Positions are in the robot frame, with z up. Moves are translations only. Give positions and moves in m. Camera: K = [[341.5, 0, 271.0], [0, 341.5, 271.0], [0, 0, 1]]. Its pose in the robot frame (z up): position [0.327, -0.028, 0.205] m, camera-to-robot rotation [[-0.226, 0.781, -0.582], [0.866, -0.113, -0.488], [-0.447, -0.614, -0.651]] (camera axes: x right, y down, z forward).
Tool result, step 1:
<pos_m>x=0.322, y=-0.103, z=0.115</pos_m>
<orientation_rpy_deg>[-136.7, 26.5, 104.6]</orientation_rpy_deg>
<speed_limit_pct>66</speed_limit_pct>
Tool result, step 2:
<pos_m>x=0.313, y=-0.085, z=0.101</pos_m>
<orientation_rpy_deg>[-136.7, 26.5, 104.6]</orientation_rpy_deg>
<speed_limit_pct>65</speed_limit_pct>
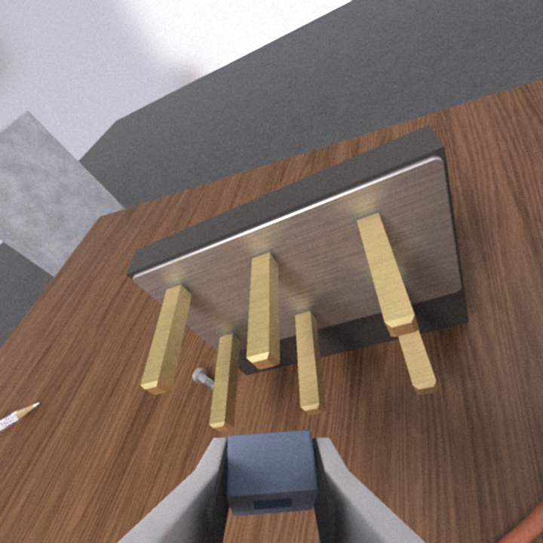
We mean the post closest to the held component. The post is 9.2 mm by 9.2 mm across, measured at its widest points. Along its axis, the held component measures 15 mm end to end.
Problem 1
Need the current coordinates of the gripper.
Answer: x=0.313, y=-0.085, z=0.101
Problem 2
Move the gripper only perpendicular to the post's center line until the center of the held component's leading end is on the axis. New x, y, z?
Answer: x=0.314, y=-0.088, z=0.101
